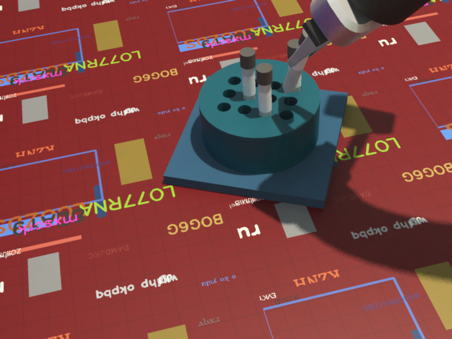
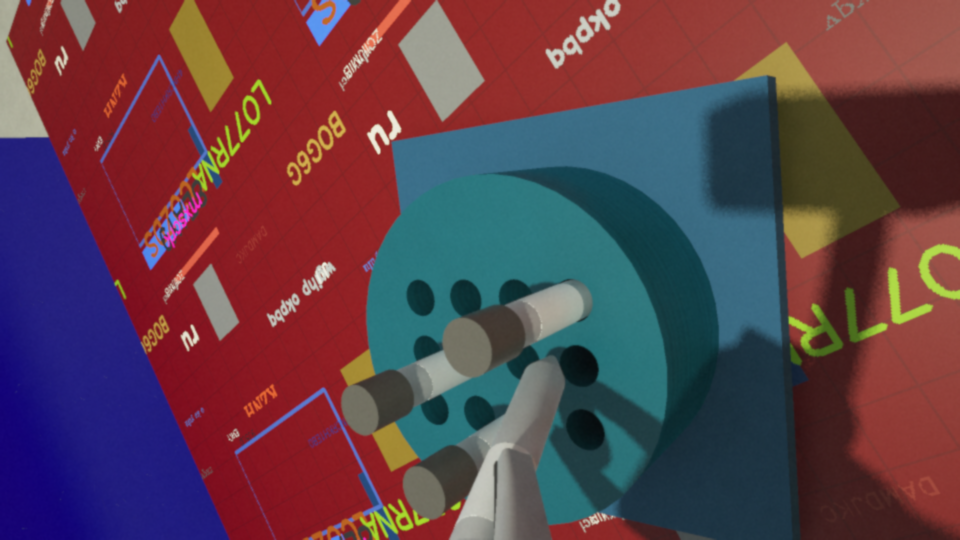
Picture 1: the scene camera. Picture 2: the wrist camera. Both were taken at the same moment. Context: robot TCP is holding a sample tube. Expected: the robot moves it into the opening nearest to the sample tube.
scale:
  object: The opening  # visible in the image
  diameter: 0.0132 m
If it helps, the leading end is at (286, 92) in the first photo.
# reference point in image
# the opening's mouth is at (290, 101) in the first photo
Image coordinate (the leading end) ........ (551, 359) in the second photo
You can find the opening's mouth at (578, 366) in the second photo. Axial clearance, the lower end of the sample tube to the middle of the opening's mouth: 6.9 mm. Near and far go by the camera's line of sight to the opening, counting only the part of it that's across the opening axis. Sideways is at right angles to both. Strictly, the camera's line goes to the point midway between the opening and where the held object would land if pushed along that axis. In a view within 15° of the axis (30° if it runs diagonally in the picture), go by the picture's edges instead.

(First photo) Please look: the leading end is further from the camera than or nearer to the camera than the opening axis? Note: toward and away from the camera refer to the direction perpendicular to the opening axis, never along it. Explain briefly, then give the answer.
The first photo: leading end at (286, 92), opening at (290, 101)
The second photo: leading end at (551, 359), opening at (578, 366)
Let g be the gap along the axis, d the offset away from the first photo's camera, and s the offset to the right in the first photo
s ≈ -4.2 mm
In the first photo it looks 8.2 mm out along the axis: 0.76 g + 0.65 d = 8.2
In the second photo it looks -5.7 mm across the axis (down is positive): -0.94 d + 0.35 s = -5.7
Solving: g = 6.9 mm, d = 4.5 mm
So: Further
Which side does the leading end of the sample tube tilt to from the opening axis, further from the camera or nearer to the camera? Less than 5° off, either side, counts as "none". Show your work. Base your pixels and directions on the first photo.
Leading end at (286, 92)
30 mm back along its center line: (293, 75)
If it were straight, that would be at (286, 67)
The difference has a component of 6.1 px nearer to the camera
At about 0.68 px/mm, that's 6.1 / 0.68 = 9.0 mm
Its rear end leans asin(9.0 / 30) = 17° that way, so its leading end points further from the camera
So: Further
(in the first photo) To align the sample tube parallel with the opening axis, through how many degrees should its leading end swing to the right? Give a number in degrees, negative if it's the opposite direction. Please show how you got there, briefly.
Leading end at (286, 92)
30 mm back along its center line: (293, 75)
If it were straight, that would be at (286, 67)
The difference has a component of 7.1 px to the right
At about 1.1 px/mm, that's 7.1 / 1.1 = 6.5 mm
Its rear end leans asin(6.5 / 30) = 13° that way, so its leading end points to the left
So: 13
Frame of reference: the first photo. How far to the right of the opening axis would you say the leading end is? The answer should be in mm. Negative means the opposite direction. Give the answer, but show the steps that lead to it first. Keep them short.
Leading end at (286, 92), opening at (290, 101)
Gap along the axis ≈ 6.9 mm
Pushed straight in, it lands at (286, 98)
Its miss has a component of 4.4 px to the left
Scale that way ≈ 1.05 px/mm
Offset = 4.4 / 1.05 = 4.2 mm
So: -4.2
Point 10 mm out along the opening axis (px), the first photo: (290, 93)
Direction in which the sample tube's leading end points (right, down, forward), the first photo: [-0.14, 0.42, 0.90]
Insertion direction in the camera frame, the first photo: [0.06, 0.69, 0.72]
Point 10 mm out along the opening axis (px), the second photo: (562, 376)
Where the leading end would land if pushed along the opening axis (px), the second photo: (563, 353)
